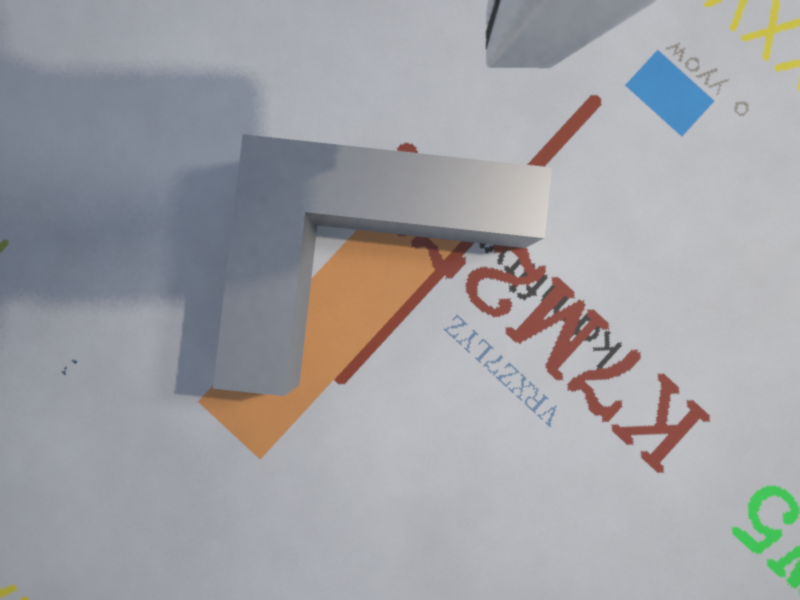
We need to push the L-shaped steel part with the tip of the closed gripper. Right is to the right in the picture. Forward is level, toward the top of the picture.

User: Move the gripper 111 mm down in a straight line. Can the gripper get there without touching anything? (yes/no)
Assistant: no
